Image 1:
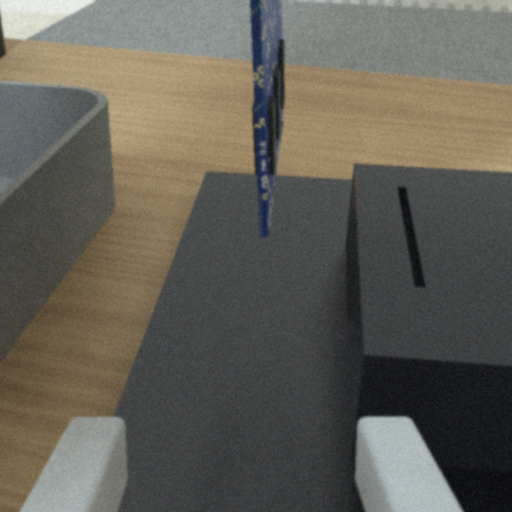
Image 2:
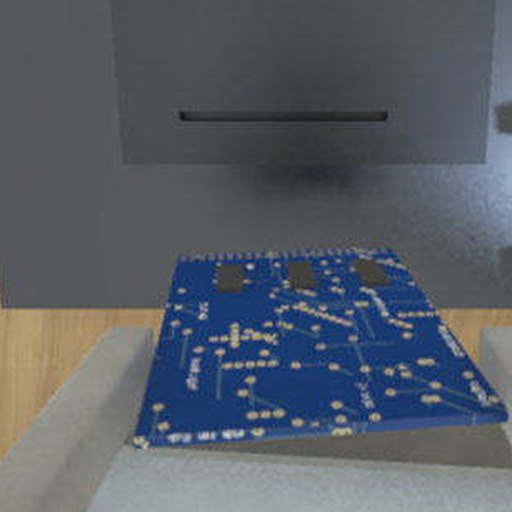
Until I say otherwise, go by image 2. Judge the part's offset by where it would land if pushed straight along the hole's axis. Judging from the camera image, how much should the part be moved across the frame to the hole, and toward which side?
0.9 mm toward the left
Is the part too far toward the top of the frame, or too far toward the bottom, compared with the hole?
Too far toward the bottom
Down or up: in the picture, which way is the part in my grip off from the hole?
down
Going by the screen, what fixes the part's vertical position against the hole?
Bring it higher
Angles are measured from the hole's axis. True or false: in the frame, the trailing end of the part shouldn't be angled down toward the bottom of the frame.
True
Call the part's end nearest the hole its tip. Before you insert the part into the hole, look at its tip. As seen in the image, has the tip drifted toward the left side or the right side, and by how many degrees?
The left side, 7.0 degrees
